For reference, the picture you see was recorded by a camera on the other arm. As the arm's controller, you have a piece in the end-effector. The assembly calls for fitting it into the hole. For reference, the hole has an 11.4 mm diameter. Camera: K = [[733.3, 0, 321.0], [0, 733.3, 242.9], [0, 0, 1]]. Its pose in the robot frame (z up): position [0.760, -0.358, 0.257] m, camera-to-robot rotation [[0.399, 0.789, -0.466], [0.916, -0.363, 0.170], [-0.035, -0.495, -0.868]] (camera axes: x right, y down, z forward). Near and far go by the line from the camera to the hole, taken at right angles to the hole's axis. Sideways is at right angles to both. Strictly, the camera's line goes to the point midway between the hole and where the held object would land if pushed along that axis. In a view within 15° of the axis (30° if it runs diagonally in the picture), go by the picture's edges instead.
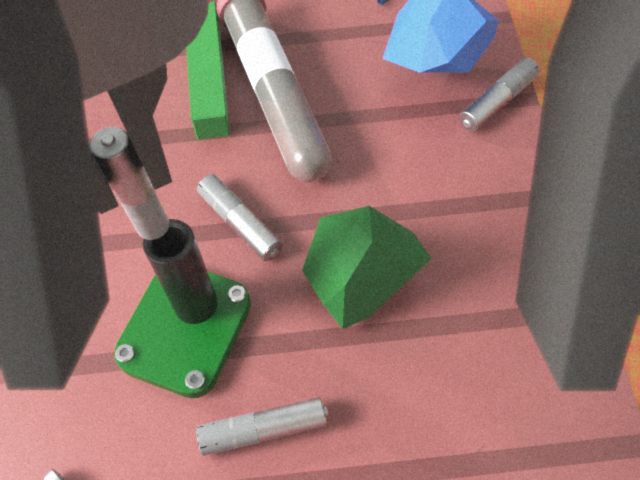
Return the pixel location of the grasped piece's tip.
(153, 225)
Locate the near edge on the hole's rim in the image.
(174, 254)
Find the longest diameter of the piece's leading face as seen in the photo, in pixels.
33 px
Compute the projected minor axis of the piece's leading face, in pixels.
27 px
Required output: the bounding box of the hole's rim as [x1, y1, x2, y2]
[150, 225, 185, 256]
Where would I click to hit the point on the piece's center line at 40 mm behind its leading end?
(113, 150)
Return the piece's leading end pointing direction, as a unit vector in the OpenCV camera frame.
[0.06, 0.48, 0.88]
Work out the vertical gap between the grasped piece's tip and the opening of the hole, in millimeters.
6.5 mm
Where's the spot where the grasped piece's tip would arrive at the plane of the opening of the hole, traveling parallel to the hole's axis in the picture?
(157, 236)
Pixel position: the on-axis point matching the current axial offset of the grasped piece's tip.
(163, 230)
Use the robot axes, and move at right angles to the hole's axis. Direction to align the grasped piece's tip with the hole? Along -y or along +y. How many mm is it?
+y, 2.6 mm
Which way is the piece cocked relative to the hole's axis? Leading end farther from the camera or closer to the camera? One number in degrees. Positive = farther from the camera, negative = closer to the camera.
0
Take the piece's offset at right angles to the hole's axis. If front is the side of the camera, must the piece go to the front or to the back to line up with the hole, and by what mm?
To the front, 3.1 mm.
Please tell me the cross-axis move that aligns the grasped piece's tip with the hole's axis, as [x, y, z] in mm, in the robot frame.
[2.9, 2.6, 0.0]
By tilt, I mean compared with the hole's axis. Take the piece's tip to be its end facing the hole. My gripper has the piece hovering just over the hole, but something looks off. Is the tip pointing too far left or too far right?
Too far right.
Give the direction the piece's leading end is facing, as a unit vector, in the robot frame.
[0.00, 0.03, -1.00]
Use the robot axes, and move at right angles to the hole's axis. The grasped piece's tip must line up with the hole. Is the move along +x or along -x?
+x
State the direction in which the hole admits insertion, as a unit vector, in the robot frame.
[0.00, 0.00, -1.00]
